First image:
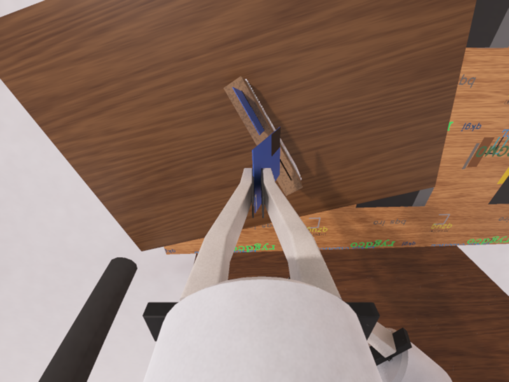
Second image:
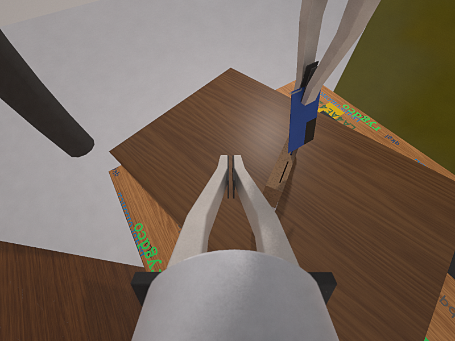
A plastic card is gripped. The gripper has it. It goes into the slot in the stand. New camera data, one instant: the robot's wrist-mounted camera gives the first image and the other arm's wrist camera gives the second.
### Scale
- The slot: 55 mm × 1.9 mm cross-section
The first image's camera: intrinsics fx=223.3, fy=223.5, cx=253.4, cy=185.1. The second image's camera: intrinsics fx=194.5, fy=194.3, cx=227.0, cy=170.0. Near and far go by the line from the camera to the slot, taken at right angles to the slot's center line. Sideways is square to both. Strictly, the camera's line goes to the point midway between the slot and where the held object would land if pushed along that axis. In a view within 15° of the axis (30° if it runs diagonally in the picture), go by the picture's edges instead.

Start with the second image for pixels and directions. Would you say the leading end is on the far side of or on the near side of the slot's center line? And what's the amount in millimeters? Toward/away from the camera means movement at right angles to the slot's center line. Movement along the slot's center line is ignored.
far side, 20.1 mm
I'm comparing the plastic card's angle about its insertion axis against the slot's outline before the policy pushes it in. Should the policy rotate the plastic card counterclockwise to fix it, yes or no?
Yes.
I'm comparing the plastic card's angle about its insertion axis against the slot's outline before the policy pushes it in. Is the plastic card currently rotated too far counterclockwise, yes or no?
No.
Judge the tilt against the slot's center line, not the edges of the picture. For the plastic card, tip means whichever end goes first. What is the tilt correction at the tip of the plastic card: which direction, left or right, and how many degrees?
Left, 15°
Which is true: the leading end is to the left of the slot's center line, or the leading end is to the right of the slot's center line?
right
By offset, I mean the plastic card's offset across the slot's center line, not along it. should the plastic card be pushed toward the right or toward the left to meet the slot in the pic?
toward the left
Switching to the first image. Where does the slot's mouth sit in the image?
[281, 162]
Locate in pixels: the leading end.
[279, 151]
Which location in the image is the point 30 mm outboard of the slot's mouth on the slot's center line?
[281, 168]
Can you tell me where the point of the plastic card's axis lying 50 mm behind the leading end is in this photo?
[266, 167]
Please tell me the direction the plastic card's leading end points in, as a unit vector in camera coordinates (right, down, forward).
[0.33, -0.42, 0.84]
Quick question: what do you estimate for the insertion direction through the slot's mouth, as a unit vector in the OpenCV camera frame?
[0.12, -0.32, 0.94]
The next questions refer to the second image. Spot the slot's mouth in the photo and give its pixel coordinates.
[284, 171]
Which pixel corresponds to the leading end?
[301, 146]
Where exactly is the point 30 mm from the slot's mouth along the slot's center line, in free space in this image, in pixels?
[290, 156]
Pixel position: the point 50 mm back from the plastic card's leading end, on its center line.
[304, 113]
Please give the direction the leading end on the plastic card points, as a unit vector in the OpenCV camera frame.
[0.14, 0.78, 0.61]
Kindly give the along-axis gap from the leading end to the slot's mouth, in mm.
39.9 mm
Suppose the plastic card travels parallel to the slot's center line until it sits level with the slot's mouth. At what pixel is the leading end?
[292, 165]
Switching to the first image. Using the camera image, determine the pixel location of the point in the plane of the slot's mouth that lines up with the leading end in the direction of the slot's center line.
[280, 146]
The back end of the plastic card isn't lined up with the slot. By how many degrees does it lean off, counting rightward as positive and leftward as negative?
-13°
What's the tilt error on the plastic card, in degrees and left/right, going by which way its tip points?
13° right
